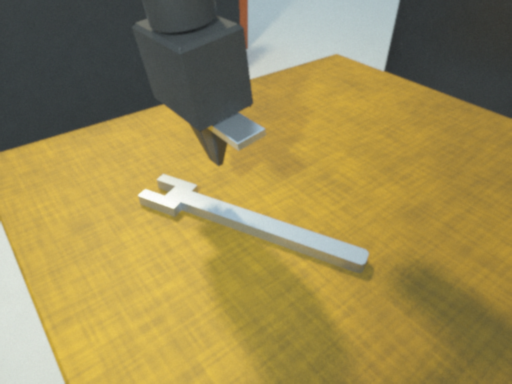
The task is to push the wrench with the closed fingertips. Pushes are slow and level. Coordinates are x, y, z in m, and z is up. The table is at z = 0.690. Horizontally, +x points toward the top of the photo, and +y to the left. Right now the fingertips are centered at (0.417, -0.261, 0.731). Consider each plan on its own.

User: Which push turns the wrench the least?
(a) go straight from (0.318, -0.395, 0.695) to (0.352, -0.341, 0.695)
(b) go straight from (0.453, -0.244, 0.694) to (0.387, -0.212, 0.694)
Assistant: (a)

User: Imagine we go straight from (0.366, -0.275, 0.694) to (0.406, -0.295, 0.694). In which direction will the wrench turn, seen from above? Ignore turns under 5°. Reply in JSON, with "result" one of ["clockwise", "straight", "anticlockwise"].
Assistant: {"result": "anticlockwise"}

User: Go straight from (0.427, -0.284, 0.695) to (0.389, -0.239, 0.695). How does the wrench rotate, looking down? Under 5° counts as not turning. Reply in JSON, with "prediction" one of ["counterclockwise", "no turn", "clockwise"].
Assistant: {"prediction": "counterclockwise"}

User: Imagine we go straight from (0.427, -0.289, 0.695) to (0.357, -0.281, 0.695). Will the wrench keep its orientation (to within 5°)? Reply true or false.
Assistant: false

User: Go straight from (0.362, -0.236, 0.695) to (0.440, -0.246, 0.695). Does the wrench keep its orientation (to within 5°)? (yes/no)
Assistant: no
